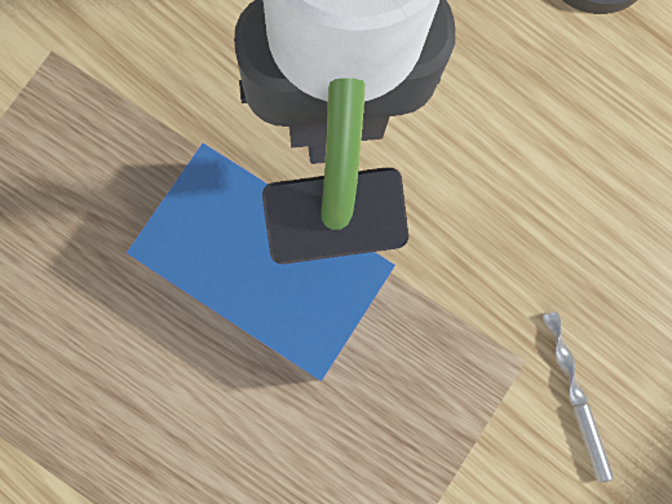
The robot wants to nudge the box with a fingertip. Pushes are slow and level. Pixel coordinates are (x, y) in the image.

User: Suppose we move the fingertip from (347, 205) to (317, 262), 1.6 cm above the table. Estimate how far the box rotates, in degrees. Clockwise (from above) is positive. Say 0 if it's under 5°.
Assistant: 19
